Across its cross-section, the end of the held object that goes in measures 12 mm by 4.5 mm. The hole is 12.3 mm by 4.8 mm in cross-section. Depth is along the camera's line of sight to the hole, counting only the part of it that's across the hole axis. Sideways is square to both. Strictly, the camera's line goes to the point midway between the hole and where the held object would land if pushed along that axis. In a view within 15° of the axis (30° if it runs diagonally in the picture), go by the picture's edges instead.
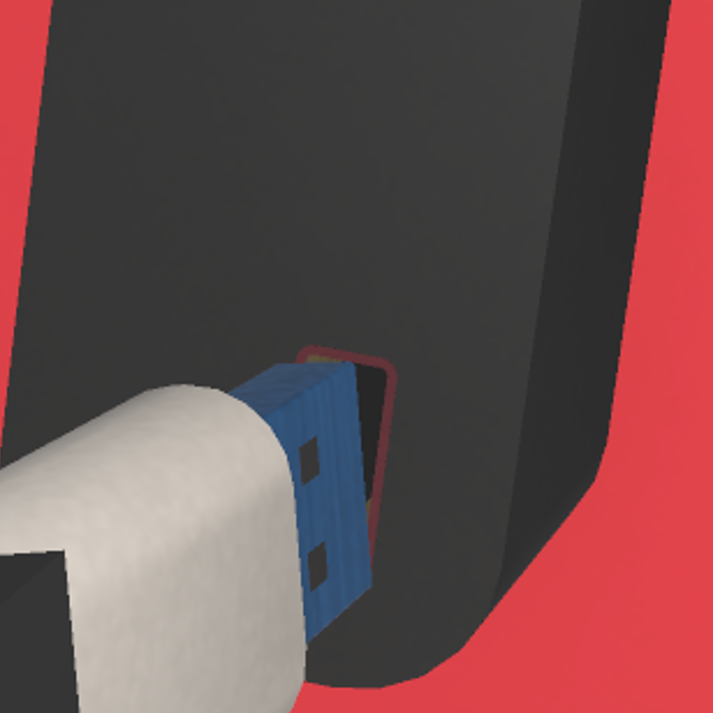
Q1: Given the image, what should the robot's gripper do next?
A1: Swing the held object's rear end 3° down in the image, pivoting on its tip. Twist it 13° clockwise, as seen from its rear end. Shift the held object 4 mm away from the camera. Then push it straight in.
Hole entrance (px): [333, 465]
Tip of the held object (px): [324, 474]
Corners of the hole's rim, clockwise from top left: [306, 353], [388, 368], [360, 577], [279, 561]
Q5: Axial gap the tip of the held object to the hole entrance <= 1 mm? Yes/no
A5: No
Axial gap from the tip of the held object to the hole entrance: 8 mm
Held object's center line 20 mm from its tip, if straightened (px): [117, 652]
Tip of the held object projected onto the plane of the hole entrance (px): [389, 419]
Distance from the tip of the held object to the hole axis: 4 mm
